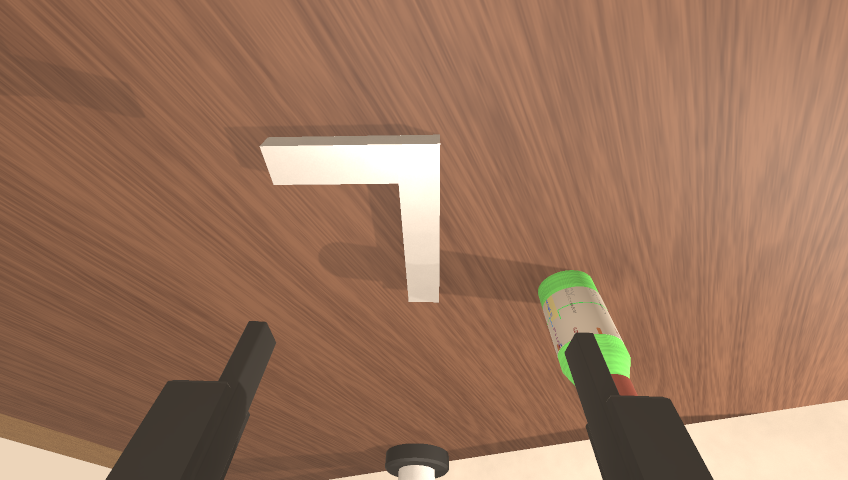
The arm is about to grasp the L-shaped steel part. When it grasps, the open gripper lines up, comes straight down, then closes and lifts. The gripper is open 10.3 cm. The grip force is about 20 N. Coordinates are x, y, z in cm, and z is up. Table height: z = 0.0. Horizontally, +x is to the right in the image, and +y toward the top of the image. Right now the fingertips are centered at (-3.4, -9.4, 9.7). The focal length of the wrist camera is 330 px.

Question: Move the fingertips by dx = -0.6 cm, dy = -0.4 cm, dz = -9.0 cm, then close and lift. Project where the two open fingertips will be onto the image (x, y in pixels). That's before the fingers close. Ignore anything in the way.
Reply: (322, 199) and (505, 205)

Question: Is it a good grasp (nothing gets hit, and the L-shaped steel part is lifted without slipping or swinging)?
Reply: Yes.
